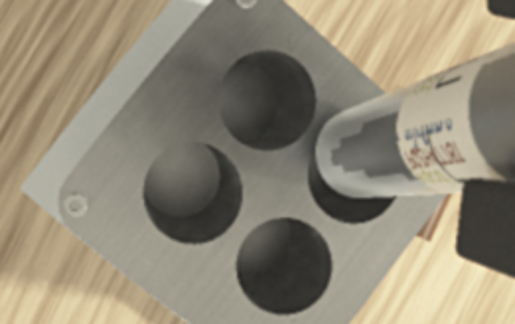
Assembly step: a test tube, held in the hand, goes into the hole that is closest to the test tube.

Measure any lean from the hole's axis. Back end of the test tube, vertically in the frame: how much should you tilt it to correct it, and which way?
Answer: 6°, down

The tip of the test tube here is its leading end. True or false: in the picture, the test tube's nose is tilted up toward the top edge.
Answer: False

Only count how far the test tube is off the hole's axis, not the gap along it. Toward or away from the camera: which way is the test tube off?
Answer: Toward the camera

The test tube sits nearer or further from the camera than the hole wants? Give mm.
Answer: Nearer, 2.0 mm.

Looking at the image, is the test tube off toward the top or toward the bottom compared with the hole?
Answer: It's off toward the top of the image.
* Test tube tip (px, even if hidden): [357, 153]
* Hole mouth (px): [355, 175]
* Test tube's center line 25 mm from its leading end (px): [389, 146]
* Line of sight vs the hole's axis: 15°
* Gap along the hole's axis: 4.9 mm
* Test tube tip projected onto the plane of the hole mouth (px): [352, 152]
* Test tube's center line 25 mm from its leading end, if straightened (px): [388, 159]
